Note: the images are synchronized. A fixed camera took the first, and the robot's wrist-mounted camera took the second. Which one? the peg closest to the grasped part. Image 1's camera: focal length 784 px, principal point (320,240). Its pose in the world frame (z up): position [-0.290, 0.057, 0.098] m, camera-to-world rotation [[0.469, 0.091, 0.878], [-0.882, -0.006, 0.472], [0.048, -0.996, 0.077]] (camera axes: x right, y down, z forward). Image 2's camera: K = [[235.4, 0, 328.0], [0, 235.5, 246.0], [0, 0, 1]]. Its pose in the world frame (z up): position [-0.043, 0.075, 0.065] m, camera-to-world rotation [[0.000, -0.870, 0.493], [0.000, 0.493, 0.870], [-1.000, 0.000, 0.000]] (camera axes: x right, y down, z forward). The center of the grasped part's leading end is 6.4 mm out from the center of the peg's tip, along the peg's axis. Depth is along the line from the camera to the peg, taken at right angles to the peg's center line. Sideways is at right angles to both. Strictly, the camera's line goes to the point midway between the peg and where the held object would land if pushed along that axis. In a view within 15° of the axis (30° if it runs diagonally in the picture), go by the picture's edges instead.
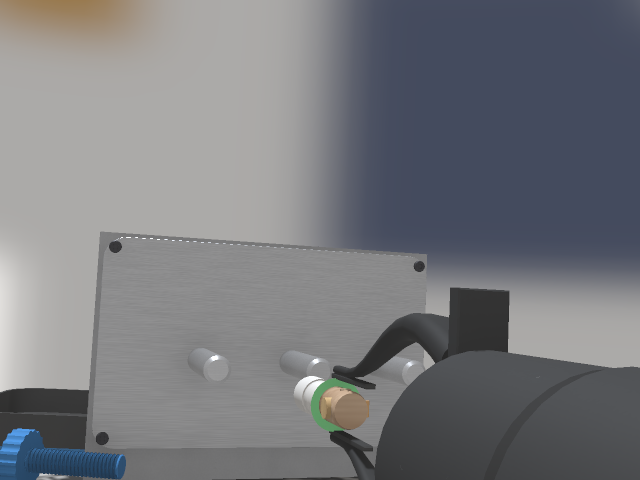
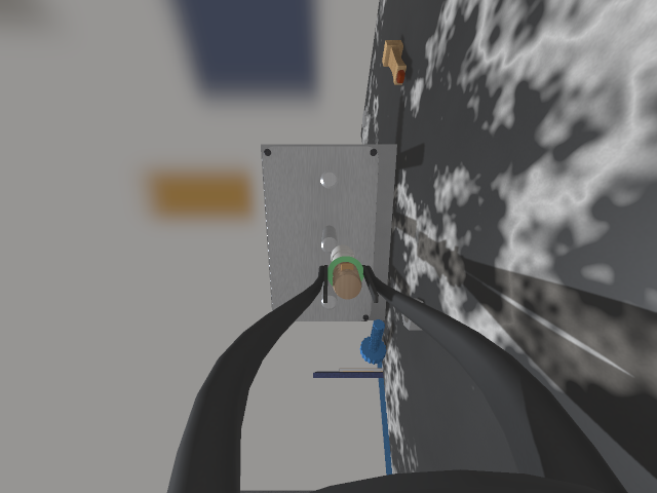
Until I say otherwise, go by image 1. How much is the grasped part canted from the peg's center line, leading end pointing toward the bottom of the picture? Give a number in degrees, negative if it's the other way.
0
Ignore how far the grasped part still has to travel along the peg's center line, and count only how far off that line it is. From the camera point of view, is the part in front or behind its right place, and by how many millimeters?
In front, 3 mm
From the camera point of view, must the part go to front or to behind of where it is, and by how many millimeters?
To behind, 3 mm
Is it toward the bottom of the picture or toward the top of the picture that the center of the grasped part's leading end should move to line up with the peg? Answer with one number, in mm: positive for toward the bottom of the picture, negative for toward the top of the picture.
-11
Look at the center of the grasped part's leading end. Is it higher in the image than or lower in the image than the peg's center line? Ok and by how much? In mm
11 mm lower
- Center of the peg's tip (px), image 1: (320,372)
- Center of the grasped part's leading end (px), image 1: (311,394)
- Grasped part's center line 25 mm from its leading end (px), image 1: (327,401)
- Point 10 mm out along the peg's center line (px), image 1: (327,374)
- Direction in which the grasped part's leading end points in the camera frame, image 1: [-0.30, 0.07, 0.95]
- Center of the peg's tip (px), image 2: (329,245)
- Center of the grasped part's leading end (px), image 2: (342,255)
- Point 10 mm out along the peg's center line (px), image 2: (329,249)
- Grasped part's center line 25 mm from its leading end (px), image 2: (344,267)
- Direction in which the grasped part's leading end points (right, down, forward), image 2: [0.01, -0.26, 0.97]
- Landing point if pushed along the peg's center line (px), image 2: (342,253)
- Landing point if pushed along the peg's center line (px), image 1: (307,392)
